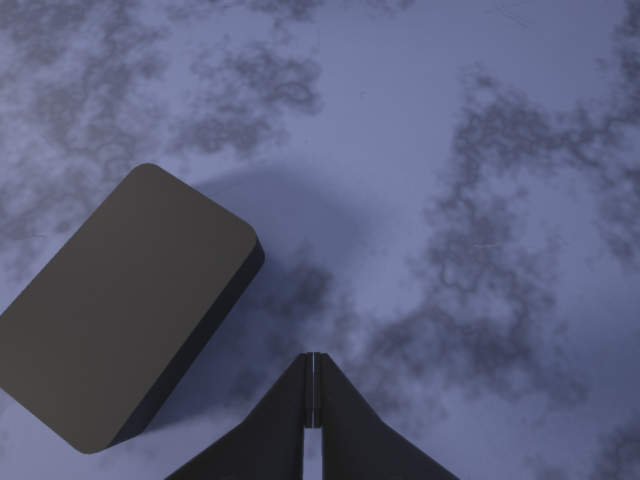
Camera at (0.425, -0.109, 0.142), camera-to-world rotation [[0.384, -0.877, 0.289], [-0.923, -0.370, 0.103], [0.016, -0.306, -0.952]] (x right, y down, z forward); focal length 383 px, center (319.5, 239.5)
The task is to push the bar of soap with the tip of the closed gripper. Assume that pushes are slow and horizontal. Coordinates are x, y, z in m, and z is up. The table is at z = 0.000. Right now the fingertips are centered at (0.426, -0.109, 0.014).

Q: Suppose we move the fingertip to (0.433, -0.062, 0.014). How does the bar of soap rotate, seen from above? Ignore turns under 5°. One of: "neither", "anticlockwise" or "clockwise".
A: anticlockwise

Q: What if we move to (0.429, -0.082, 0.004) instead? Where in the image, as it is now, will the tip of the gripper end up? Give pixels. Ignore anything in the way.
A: (247, 322)
